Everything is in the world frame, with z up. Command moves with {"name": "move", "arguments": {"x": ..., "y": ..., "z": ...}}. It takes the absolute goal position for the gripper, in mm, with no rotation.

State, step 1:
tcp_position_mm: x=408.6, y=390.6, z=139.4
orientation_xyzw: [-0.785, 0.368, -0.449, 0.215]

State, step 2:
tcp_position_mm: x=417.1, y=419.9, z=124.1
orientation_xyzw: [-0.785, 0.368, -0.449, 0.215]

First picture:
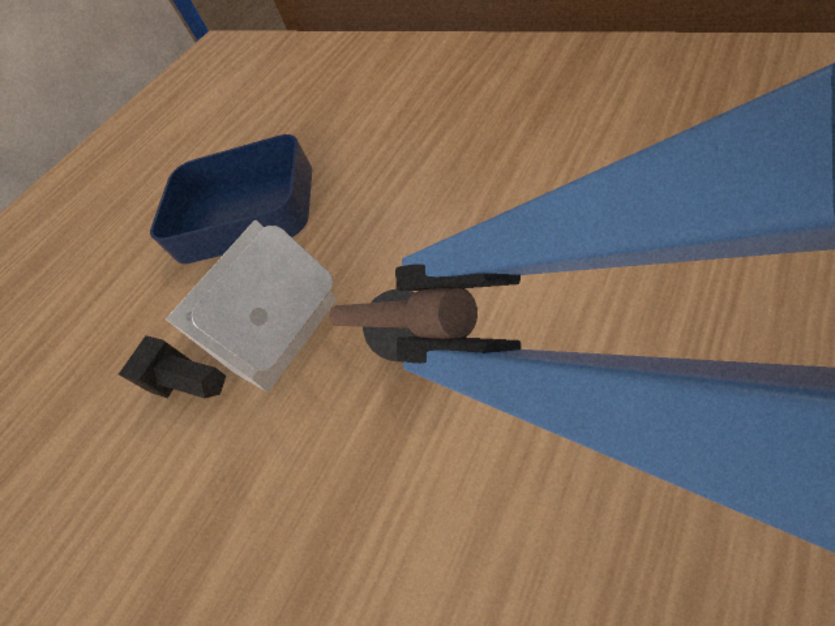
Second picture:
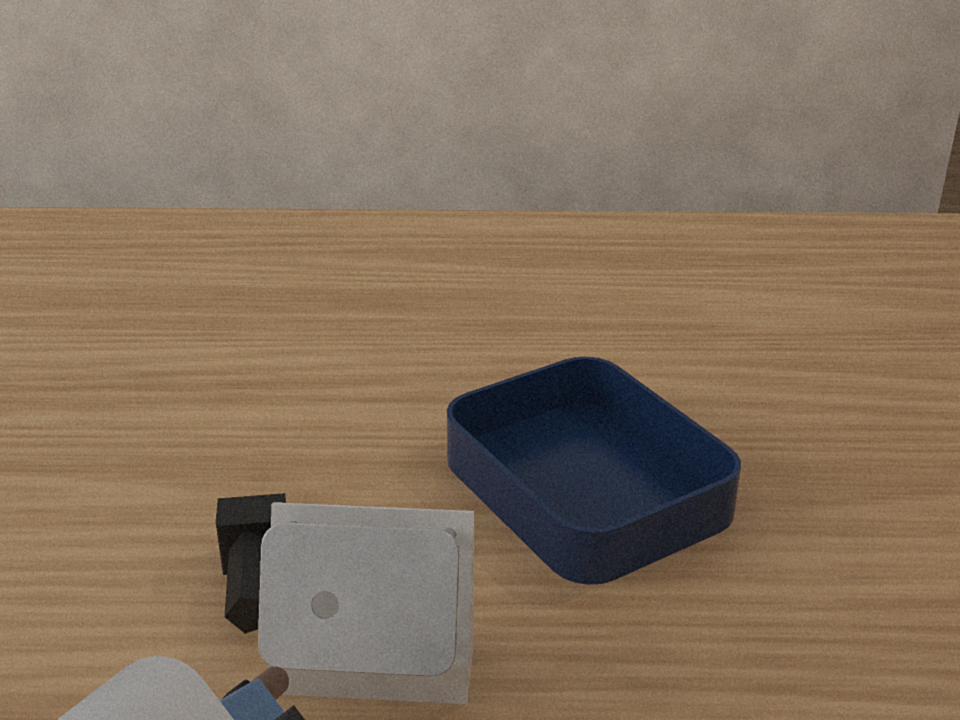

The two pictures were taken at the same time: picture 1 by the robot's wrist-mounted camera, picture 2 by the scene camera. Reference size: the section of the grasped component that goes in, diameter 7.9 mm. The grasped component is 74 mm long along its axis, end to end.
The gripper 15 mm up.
{"name": "move", "arguments": {"x": 417.1, "y": 419.9, "z": 139.1}}
